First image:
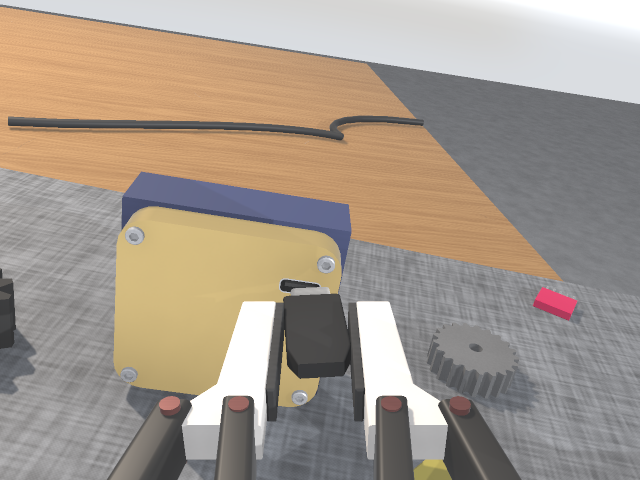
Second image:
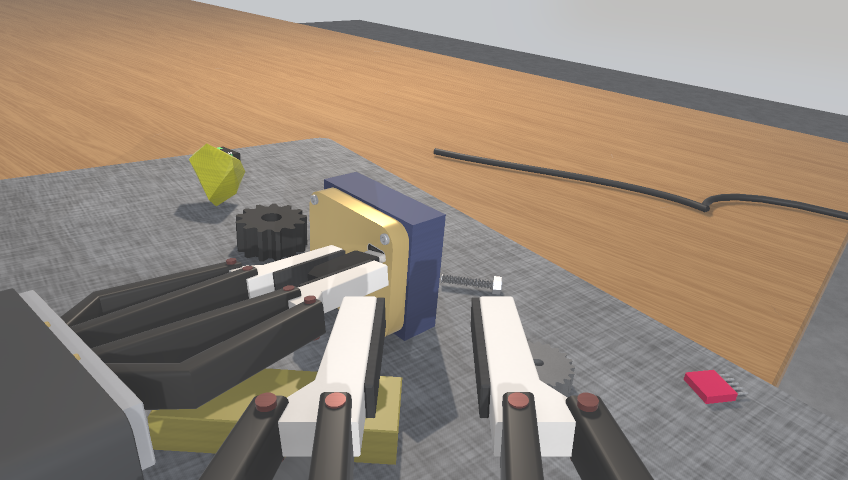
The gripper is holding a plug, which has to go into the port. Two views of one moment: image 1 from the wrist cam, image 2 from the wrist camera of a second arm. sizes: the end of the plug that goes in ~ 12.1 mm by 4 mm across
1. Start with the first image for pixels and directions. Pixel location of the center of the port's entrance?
[300, 287]
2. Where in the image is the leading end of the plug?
[310, 292]
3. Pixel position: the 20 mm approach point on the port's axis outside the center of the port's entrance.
[298, 323]
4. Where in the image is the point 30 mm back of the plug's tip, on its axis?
[318, 351]
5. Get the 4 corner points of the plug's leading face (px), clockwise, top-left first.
[290, 288], [329, 286], [329, 297], [290, 299]
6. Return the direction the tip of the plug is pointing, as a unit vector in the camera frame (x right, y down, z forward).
[-0.09, -0.45, 0.89]
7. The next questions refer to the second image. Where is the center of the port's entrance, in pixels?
[376, 251]
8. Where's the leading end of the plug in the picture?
[377, 255]
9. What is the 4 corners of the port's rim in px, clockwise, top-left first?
[368, 243], [384, 252], [384, 260], [368, 251]
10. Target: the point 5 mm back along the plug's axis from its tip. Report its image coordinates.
[369, 258]
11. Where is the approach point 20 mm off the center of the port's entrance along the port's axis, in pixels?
[343, 263]
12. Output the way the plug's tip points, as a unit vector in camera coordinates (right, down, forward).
[0.65, -0.28, 0.71]
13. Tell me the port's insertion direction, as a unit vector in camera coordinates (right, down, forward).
[0.71, -0.25, 0.65]
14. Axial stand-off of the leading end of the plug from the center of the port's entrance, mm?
2.0 mm
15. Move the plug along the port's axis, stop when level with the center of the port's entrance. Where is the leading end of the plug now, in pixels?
[380, 254]
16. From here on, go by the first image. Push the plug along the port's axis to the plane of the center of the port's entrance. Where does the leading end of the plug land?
[310, 289]
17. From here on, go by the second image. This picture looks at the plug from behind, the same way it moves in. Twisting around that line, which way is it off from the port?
Counterclockwise.
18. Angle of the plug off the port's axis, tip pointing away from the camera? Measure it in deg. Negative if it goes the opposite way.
+4
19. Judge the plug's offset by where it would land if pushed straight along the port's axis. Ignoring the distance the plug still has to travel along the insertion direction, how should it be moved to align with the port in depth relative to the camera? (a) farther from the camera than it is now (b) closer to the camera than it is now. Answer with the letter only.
a
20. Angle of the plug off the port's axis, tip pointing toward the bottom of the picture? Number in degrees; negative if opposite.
-3
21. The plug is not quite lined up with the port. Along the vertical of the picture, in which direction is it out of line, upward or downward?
Downward
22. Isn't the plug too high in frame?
No
